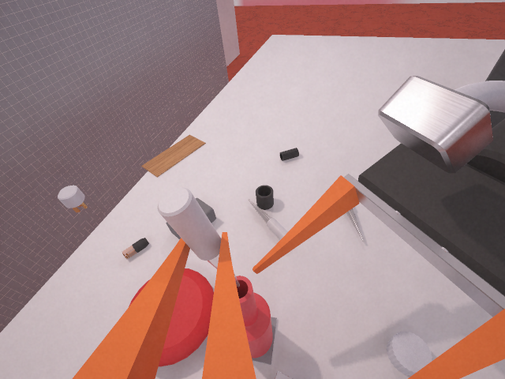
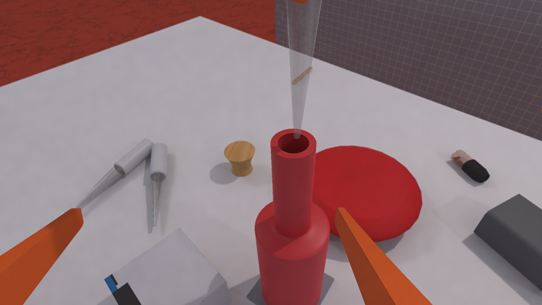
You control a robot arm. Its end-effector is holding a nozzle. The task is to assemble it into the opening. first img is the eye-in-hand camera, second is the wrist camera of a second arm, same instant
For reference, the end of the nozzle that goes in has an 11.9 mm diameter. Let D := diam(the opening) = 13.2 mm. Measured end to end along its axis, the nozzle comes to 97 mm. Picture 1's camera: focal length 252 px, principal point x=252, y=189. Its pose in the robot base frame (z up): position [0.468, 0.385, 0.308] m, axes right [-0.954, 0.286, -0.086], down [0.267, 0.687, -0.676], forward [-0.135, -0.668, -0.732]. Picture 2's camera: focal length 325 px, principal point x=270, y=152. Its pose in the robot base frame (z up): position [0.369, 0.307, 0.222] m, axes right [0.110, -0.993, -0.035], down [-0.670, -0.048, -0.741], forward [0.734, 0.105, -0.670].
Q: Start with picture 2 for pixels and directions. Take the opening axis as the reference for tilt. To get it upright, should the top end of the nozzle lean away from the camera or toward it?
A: toward

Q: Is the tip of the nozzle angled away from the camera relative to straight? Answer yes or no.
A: no
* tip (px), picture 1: x=238, y=285
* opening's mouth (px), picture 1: x=238, y=288
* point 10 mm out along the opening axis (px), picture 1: x=236, y=283
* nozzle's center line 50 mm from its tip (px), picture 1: x=213, y=252
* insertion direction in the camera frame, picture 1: [0.09, 0.68, 0.73]
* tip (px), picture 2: x=296, y=137
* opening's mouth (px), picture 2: x=293, y=142
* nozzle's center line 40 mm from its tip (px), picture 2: x=302, y=36
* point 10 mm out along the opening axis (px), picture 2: x=293, y=123
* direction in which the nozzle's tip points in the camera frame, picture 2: [0.00, 0.83, 0.55]
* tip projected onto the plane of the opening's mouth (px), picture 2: x=296, y=143
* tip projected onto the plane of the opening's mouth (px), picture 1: x=238, y=287
